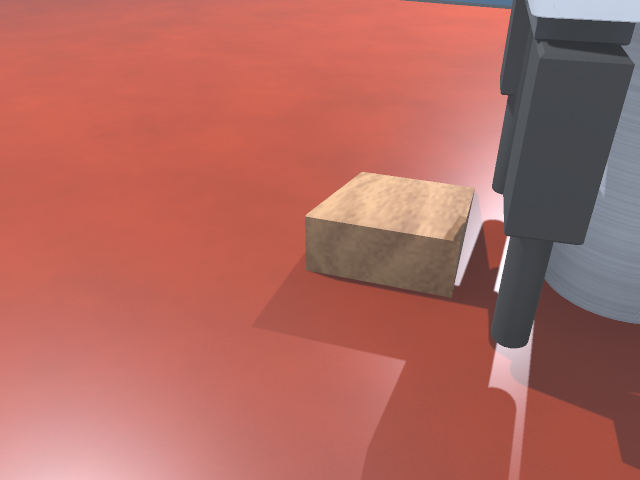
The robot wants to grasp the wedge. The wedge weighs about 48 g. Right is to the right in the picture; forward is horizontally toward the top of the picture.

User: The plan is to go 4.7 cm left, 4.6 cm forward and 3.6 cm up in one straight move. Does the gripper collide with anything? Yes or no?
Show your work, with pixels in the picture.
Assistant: Path of the gripper's tip: [506, 248] to [383, 121]
Height above the table: 1.2 cm to 4.8 cm
Nothing is in the way.
Answer: No
